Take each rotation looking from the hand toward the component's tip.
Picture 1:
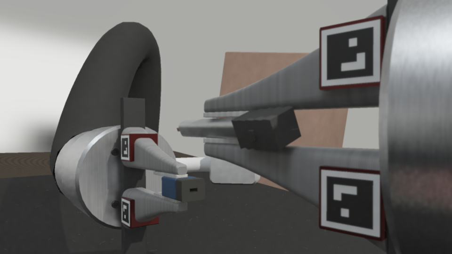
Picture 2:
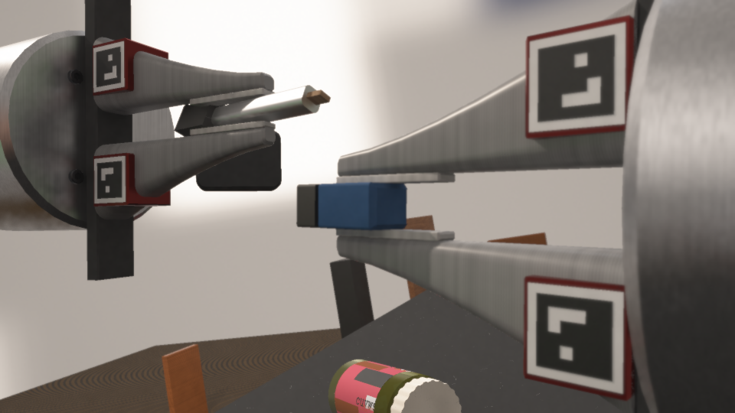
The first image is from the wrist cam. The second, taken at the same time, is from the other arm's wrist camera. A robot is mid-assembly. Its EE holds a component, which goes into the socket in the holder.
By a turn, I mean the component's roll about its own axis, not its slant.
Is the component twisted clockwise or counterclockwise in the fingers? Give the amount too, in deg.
counterclockwise, 23°

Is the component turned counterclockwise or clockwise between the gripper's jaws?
counterclockwise
